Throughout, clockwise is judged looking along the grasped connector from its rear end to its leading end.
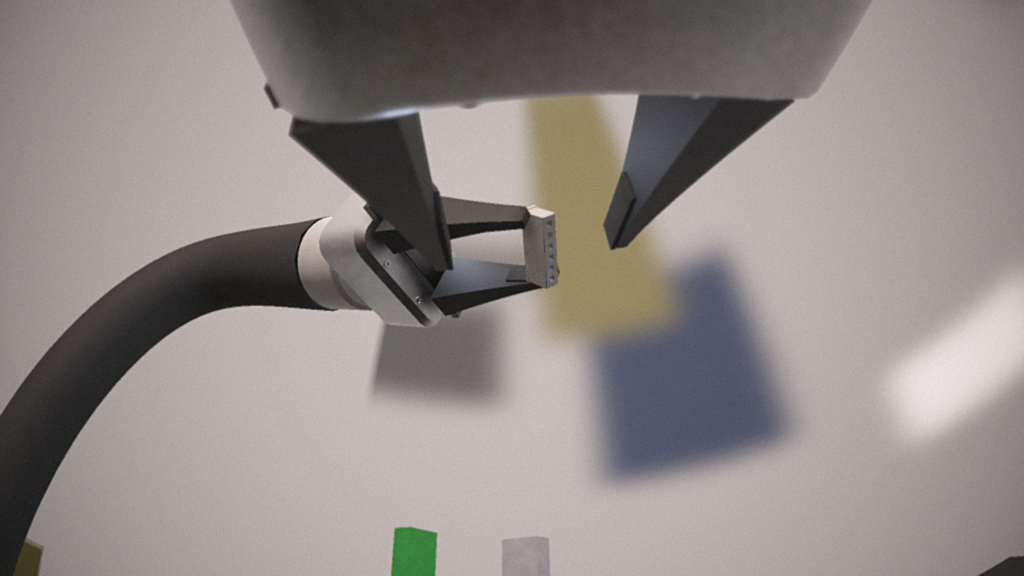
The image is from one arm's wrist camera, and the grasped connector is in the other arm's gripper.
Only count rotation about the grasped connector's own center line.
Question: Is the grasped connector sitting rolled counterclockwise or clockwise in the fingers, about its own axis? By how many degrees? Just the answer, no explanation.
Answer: 25° counterclockwise
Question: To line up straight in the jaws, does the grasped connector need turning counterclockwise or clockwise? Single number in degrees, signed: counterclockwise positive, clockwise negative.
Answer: -25
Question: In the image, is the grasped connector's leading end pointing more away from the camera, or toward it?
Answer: toward
